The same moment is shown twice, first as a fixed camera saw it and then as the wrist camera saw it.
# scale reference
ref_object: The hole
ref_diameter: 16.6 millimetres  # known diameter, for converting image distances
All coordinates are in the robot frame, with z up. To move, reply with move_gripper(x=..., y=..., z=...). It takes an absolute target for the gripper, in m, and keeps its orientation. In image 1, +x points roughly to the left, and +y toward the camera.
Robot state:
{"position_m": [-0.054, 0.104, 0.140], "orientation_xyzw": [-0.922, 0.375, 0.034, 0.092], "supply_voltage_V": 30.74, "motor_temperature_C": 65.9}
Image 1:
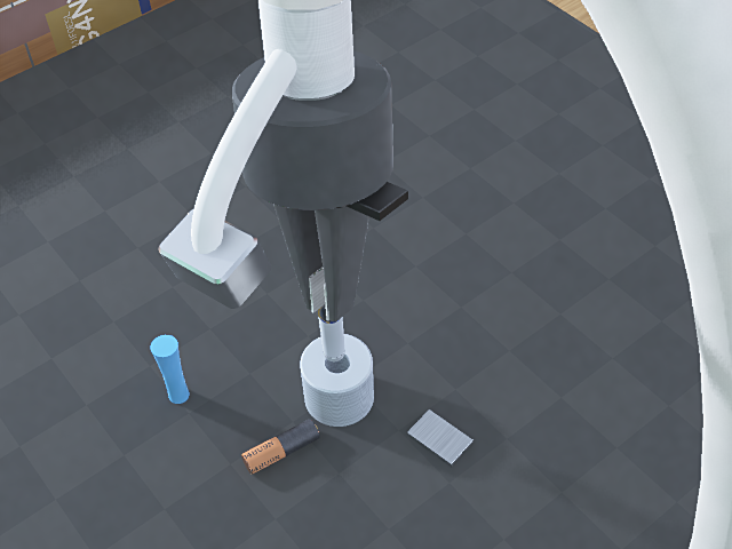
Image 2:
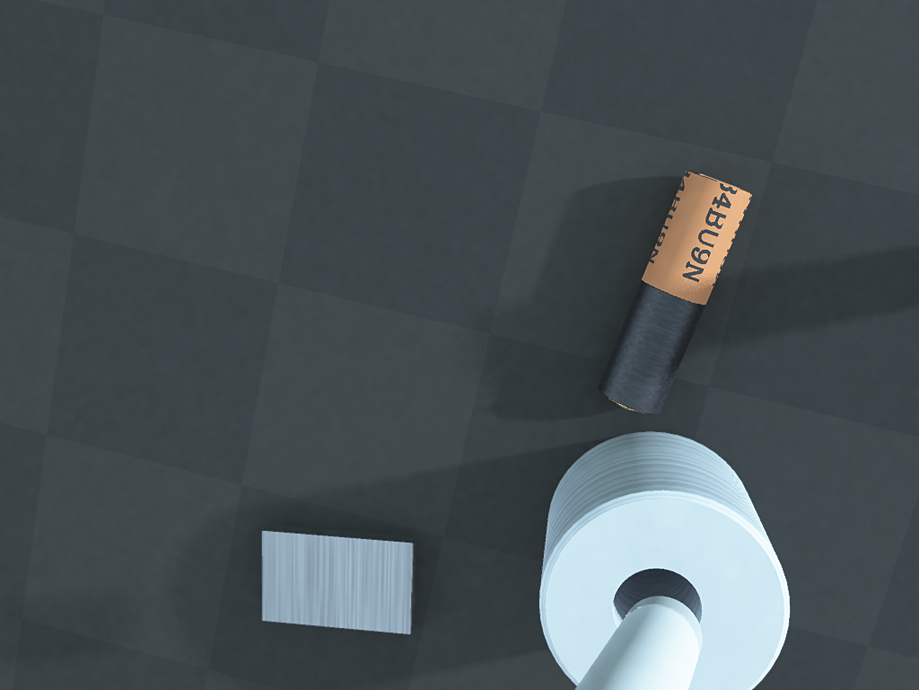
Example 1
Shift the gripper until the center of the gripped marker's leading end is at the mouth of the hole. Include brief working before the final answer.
Now at [-0.054, 0.104, 0.140]
Move by [-0.001, -0.002, -0.014]
x: -0.054 - 0.001 = -0.055
y: 0.104 - 0.002 = 0.102
z: 0.140 - 0.014 = 0.126
Final answer: move_gripper(x=-0.055, y=0.102, z=0.126)
